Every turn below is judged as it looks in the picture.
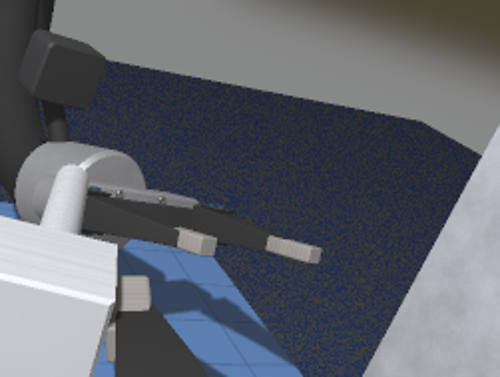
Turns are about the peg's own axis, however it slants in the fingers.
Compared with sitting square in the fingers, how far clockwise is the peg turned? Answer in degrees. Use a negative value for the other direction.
16
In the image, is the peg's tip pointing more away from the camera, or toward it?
Away
